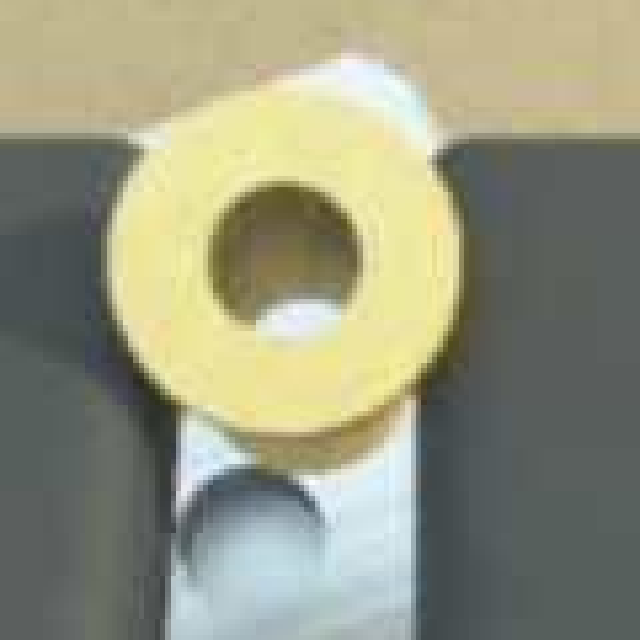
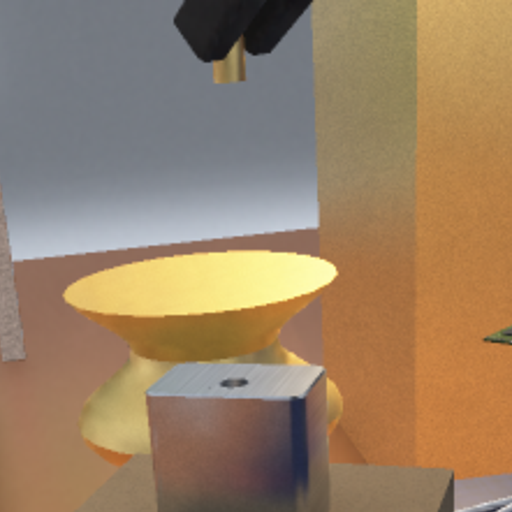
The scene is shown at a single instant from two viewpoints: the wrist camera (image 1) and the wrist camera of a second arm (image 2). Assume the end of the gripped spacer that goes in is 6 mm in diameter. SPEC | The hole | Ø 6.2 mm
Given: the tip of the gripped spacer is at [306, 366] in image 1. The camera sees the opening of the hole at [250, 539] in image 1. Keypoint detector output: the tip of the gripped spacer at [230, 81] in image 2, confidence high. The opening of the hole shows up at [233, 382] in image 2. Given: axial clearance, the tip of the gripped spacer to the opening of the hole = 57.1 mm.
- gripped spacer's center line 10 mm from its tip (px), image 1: [294, 311]
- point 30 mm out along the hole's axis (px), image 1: [213, 453]
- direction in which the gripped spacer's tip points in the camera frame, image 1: [0.00, 0.17, 0.98]
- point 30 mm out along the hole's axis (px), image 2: [223, 234]
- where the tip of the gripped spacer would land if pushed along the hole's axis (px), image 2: [249, 378]
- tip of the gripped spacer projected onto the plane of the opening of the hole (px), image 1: [346, 558]

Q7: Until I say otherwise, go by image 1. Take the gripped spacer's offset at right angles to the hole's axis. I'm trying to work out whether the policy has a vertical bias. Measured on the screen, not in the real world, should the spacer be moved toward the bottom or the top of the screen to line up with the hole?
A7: Top

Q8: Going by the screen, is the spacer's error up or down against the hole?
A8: The error is down on the screen.

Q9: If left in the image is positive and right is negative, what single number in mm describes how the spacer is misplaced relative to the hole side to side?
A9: -3.9 mm

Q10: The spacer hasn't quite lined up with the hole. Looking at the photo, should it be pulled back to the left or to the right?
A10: It should be pulled back to the left.
